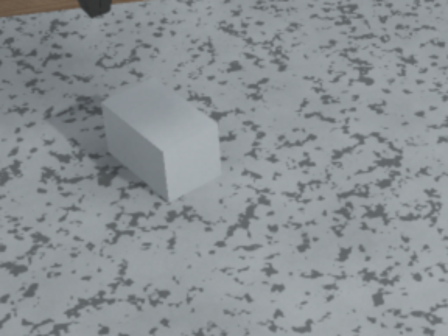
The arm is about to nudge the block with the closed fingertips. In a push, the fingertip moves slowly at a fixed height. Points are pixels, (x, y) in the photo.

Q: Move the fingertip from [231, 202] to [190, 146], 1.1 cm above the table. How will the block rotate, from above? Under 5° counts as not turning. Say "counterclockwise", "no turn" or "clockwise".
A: counterclockwise
